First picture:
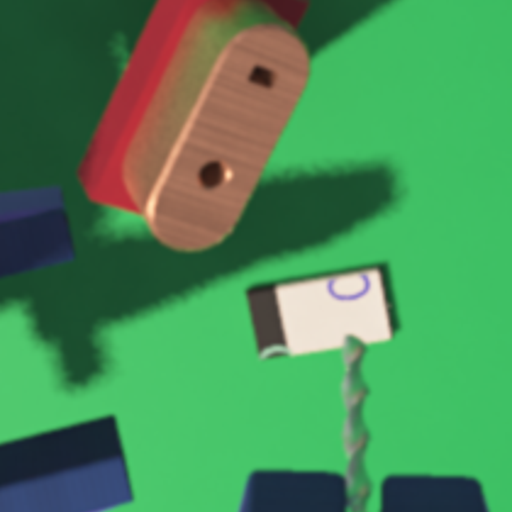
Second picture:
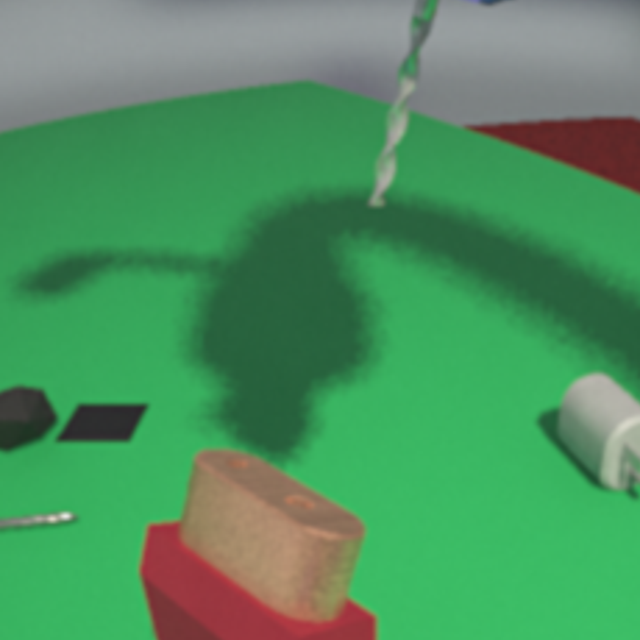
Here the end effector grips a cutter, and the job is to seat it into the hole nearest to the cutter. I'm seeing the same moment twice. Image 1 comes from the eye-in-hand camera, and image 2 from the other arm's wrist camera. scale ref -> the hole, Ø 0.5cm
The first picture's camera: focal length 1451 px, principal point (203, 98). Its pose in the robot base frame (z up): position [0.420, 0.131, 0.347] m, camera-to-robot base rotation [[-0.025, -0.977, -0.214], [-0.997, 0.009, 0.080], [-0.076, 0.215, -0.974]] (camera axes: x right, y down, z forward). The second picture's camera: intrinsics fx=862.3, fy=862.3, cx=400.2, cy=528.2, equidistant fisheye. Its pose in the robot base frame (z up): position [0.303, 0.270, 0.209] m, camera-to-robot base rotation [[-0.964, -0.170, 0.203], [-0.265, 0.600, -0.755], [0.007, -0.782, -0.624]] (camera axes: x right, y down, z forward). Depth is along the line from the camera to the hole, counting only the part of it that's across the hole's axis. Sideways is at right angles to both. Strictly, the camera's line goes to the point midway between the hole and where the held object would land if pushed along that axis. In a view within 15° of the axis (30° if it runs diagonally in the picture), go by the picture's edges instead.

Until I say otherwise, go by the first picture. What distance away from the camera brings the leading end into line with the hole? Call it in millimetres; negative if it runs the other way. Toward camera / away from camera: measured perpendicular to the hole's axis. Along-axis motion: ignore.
0

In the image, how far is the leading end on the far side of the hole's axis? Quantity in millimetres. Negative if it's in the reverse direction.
0

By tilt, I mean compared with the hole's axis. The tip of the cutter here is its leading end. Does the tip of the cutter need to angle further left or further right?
Further left

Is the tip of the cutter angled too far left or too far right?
Too far right

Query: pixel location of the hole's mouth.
(214, 175)

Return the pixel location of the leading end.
(355, 341)

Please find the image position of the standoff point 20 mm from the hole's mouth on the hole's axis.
(252, 228)

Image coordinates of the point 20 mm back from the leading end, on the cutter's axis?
(357, 437)

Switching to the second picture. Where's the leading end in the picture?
(375, 204)

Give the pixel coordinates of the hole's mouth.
(299, 501)

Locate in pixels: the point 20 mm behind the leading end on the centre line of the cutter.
(401, 100)

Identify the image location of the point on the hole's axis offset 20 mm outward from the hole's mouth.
(326, 401)

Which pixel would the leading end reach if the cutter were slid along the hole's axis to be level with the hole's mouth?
(294, 496)

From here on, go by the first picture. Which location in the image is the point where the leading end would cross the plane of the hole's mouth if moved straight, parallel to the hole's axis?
(223, 165)
